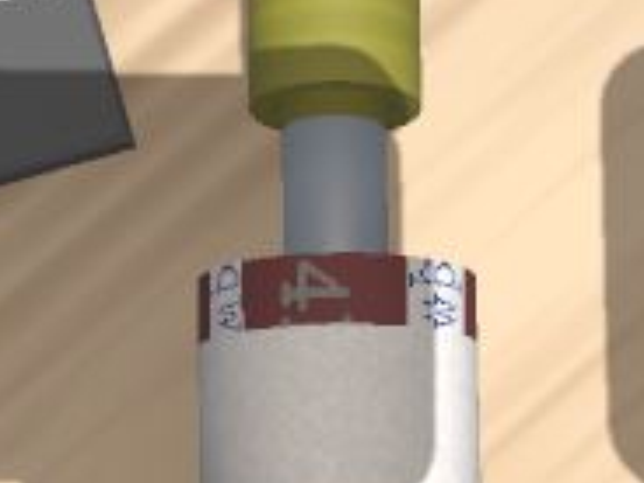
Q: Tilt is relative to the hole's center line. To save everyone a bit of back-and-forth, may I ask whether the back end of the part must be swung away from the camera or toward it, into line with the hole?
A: Toward
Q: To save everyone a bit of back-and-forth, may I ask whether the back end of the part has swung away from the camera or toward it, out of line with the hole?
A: Away
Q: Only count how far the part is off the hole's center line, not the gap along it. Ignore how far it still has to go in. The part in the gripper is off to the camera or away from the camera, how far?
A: Away from the camera, 2.0 mm.
